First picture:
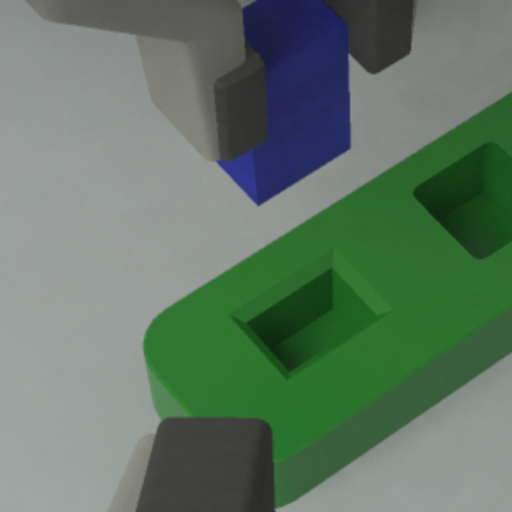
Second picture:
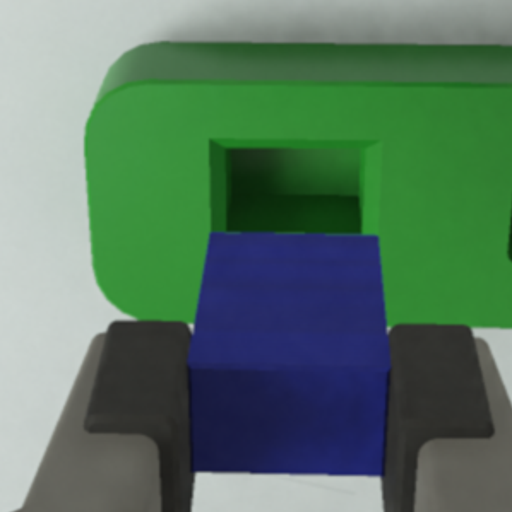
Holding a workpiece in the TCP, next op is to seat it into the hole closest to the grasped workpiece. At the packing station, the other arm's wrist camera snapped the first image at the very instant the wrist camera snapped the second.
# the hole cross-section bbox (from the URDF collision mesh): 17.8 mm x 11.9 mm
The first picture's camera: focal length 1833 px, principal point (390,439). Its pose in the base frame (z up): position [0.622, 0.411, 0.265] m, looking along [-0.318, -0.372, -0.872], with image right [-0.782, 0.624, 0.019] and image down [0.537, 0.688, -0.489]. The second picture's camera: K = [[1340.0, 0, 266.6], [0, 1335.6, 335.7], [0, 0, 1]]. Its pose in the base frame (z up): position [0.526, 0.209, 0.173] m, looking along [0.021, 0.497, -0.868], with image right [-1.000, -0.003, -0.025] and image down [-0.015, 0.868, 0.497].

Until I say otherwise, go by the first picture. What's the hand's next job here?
Move the workpiece 3.4 mm right and 4.9 mm towards the camera. Then guide it straight in.
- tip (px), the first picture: (282,155)
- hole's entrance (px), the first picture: (311,312)
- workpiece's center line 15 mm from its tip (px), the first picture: (276,87)
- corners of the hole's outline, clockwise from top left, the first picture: (245,316), (332,260), (377,308), (289,365)
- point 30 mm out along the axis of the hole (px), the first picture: (307,200)
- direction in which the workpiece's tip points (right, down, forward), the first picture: [0.00, 0.50, 0.87]
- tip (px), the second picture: (293,281)
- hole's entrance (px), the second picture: (294,197)
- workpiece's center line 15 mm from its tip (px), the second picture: (290,353)
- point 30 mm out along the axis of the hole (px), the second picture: (292,309)
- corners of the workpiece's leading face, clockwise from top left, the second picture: (209,230), (378,233), (373,330), (211,327)
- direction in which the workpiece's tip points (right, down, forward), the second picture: [0.03, -0.48, 0.88]
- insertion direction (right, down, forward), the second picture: [0.03, -0.50, 0.87]
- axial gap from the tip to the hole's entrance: 34.8 mm
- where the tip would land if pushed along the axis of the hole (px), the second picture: (295,154)
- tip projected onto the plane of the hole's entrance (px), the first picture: (289,288)

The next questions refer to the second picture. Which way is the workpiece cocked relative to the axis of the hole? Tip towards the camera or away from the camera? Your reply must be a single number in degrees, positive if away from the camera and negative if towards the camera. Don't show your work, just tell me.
0.9

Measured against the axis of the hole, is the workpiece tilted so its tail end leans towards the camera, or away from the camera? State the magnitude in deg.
towards, 0.9°
